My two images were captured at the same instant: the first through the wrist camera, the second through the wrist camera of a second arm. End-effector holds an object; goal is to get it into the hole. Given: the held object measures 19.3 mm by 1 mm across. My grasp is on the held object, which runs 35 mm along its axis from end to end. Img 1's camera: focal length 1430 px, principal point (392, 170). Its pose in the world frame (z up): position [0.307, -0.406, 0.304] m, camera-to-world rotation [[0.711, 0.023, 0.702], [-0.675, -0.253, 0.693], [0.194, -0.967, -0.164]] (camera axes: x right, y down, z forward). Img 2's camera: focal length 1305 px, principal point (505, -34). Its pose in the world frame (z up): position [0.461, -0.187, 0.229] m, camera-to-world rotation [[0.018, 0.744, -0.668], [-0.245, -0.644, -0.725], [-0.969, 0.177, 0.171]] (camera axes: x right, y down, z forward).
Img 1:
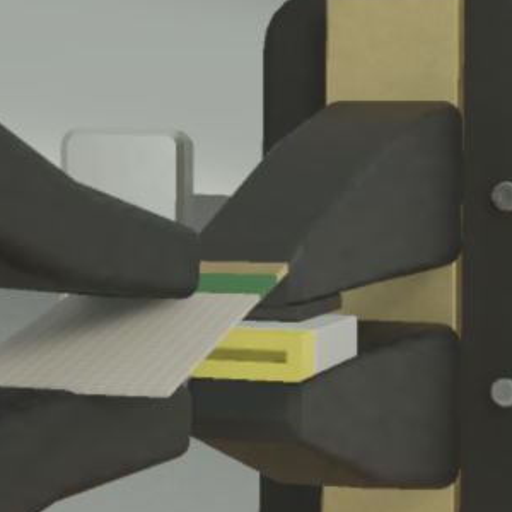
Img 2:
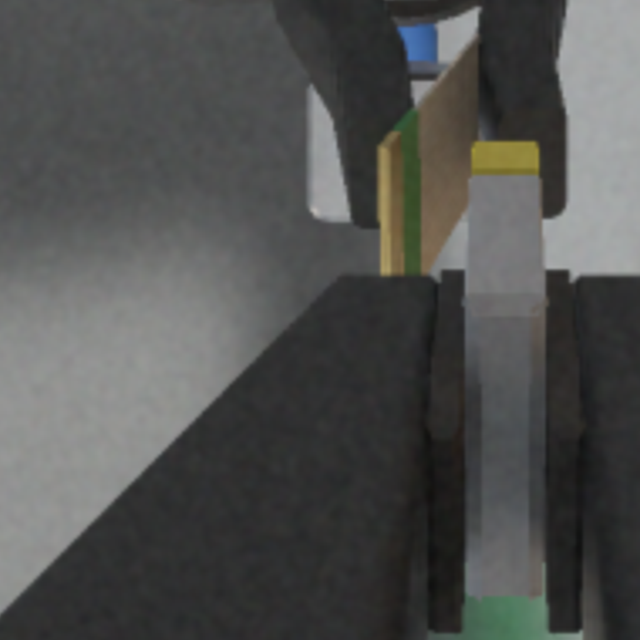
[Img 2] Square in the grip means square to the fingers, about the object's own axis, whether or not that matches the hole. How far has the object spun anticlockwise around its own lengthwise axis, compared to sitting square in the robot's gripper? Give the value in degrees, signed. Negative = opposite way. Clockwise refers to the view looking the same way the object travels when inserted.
+1
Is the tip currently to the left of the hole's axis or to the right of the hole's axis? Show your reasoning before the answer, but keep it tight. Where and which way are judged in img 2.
Tip at (385, 243), hole at (505, 271)
Gap along the axis ≈ 12.9 mm
Pushed straight in, it lands at (371, 320)
Its miss has a component of 128.6 px to the left
Scale that way ≈ 11.99 px/mm
Offset = 128.6 / 11.99 = 10.7 mm
Answer: Left
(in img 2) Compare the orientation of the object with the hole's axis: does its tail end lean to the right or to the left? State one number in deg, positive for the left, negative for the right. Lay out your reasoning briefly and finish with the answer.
Tip at (385, 243)
30 mm back along its center line: (466, 126)
If it were straight, that would be at (408, 114)
The difference has a component of 59.4 px to the right
At about 8.68 px/mm, that's 59.4 / 8.68 = 6.8 mm
Its tail end leans asin(6.8 / 30) = 13° that way, so its tip points to the left
Answer: -13
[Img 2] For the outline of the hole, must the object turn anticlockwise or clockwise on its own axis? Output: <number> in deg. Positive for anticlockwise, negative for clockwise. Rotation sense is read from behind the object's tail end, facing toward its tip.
0
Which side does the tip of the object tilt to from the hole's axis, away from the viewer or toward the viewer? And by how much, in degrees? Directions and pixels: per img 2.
Toward, 1 degree
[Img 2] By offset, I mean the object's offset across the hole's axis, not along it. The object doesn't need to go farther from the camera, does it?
No, it doesn't.
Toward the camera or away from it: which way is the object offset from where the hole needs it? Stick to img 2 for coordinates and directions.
Away
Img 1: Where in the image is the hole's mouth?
(204, 354)
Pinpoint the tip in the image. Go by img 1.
(200, 265)
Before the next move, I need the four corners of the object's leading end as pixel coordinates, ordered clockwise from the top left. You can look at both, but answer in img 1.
(114, 259), (287, 263), (288, 271), (115, 268)
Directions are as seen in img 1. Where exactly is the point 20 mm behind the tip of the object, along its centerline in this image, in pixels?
(128, 328)
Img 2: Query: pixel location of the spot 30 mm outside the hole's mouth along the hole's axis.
(505, 123)
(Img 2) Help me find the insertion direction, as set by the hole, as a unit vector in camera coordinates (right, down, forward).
[0.00, 0.29, -0.96]
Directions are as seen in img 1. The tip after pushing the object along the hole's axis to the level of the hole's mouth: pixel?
(242, 258)
